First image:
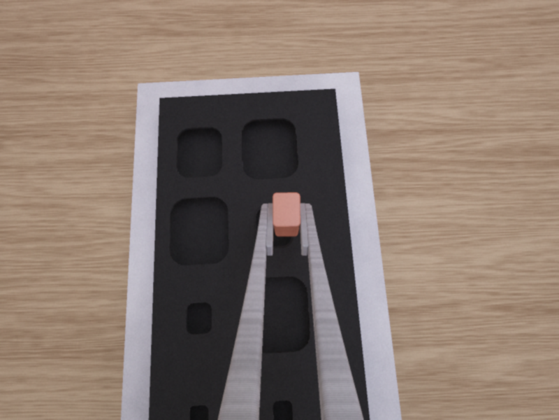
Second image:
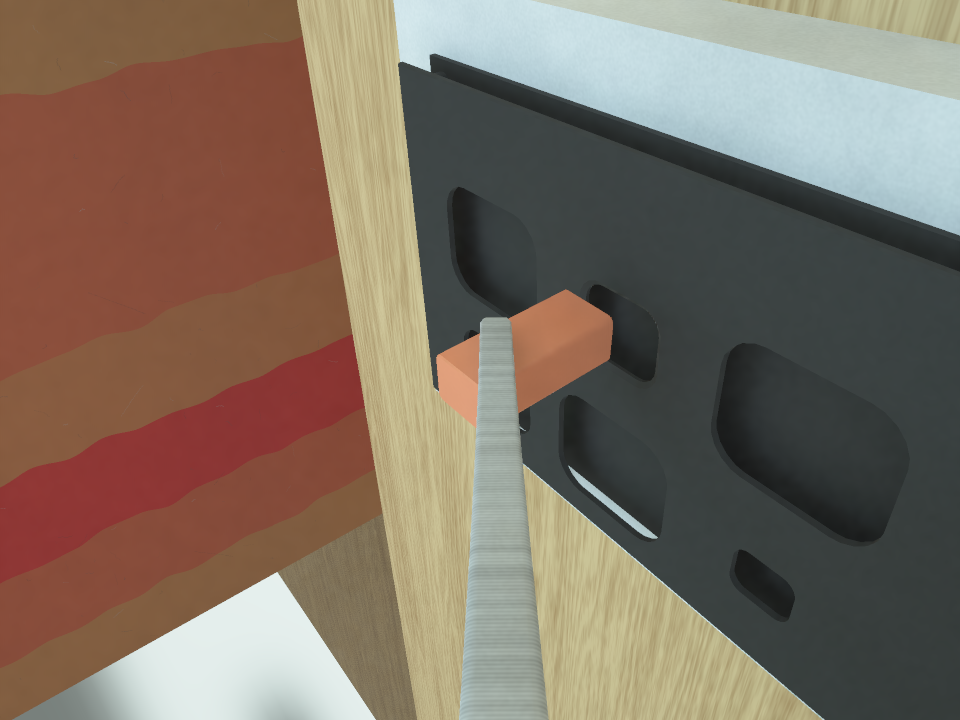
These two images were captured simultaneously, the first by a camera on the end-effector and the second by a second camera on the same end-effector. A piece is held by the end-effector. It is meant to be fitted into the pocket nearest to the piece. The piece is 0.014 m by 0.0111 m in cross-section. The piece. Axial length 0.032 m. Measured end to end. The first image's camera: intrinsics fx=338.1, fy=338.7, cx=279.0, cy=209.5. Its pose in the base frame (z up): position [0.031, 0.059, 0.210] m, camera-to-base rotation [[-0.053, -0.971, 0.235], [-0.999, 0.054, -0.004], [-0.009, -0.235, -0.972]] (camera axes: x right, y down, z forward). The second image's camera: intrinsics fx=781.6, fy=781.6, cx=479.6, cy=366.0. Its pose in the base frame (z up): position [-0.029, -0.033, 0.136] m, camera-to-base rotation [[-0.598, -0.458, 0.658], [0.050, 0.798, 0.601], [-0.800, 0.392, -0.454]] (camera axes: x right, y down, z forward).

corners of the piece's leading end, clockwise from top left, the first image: [275, 208], [297, 208], [297, 236], [275, 236]
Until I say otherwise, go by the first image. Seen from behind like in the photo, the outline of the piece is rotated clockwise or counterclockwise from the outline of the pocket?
clockwise
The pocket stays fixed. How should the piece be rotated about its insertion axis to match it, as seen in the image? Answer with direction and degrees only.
counterclockwise 3 degrees
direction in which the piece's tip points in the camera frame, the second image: [0.78, -0.42, 0.47]
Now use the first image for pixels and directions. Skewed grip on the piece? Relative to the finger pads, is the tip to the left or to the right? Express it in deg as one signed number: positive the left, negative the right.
-1
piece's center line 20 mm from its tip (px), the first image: [286, 214]
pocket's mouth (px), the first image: [273, 226]
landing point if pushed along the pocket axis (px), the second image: [619, 308]
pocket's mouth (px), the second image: [616, 334]
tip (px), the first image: [286, 222]
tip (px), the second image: [587, 324]
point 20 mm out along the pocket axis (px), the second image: [544, 372]
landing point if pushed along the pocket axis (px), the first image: [286, 225]
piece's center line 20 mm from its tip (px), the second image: [511, 366]
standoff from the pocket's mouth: 9 mm
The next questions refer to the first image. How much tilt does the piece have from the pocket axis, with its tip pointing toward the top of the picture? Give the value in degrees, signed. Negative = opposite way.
2
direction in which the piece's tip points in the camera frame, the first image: [0.02, 0.20, 0.98]
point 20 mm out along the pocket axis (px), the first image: [272, 218]
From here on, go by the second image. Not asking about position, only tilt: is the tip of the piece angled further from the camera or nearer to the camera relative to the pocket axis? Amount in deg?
1° further
